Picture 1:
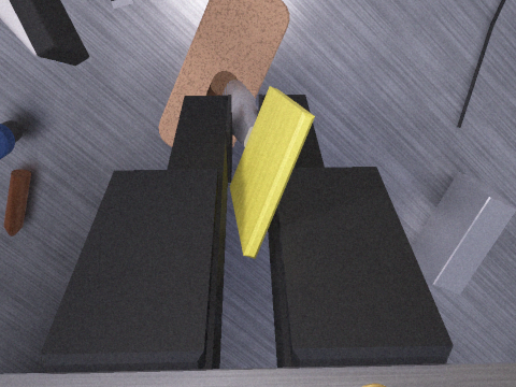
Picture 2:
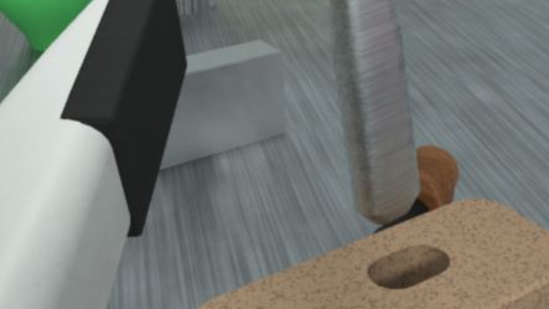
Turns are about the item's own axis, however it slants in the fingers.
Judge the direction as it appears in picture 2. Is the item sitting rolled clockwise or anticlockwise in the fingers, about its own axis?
Clockwise
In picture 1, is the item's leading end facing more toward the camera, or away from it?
Away
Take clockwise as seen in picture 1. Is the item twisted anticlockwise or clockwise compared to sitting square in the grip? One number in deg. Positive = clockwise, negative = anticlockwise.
22.2
